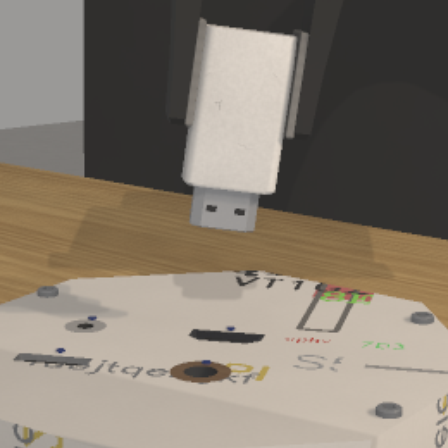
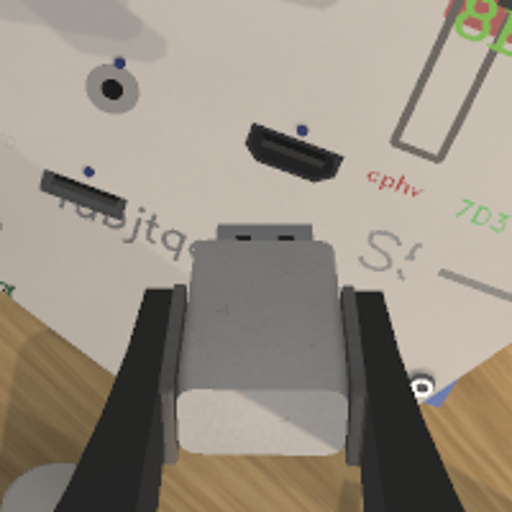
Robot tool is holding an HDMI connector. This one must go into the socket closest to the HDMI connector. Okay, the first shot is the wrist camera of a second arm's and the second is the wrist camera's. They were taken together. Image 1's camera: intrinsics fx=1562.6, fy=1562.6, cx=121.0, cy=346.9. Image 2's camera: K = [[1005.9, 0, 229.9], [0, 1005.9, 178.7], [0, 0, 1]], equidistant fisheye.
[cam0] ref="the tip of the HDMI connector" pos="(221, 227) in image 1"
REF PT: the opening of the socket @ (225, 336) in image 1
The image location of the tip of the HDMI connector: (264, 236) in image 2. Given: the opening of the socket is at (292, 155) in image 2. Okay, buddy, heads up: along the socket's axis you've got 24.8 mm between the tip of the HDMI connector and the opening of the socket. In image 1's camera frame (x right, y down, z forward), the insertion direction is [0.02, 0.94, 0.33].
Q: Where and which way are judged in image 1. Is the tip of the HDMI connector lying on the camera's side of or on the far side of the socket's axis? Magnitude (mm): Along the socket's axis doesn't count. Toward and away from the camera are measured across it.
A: 0.3 mm to the far side
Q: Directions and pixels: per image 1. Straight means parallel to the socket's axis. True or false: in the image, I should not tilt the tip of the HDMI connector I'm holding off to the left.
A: True
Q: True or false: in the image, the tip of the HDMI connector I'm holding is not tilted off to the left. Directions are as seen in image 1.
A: False
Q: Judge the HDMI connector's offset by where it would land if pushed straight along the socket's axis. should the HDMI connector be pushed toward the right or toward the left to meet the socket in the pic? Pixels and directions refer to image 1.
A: toward the right
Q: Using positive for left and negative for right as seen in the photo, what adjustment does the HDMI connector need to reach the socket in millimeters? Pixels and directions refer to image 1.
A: -0.9 mm
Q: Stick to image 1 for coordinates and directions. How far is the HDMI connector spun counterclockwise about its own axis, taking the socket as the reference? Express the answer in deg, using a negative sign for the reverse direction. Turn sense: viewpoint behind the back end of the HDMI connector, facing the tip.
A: +19
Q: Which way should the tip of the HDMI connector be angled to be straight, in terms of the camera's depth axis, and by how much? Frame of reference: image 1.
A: Away from the camera, 5°
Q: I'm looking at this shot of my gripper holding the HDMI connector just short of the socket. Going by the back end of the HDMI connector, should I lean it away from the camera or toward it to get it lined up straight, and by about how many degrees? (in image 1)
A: Toward the camera, 5°
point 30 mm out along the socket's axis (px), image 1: (225, 204)
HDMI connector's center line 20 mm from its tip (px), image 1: (235, 136)
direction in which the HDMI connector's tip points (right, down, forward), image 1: [-0.13, 0.96, 0.24]
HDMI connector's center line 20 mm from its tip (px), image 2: (263, 312)
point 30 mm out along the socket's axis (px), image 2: (265, 259)
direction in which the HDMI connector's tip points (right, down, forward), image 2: [0.03, -0.45, 0.89]
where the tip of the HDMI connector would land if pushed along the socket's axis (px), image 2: (286, 153)
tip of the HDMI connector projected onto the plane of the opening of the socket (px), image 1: (221, 336)
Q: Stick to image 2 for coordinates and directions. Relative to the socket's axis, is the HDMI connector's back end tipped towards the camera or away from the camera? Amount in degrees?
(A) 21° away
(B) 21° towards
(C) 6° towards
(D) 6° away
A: C
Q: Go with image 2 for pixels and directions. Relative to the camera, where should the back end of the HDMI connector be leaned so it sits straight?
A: Away from the camera
